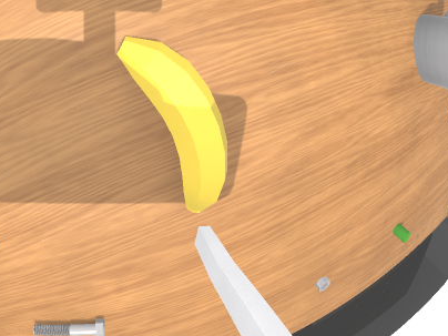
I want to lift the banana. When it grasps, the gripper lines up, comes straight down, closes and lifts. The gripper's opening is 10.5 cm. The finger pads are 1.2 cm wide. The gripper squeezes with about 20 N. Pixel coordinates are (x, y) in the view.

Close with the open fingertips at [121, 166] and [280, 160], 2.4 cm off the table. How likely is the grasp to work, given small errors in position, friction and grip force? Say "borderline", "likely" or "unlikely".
borderline
